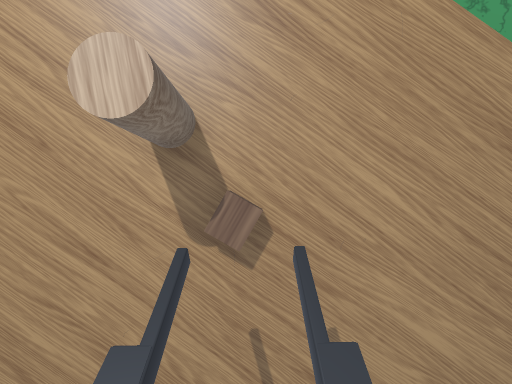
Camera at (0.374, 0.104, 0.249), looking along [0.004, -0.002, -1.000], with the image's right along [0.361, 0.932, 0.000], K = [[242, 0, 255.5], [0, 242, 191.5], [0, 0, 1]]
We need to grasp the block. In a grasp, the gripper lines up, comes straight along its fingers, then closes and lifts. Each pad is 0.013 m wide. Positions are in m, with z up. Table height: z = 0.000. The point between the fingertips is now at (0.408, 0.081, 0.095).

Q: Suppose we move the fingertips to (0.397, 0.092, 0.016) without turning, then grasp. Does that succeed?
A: No.
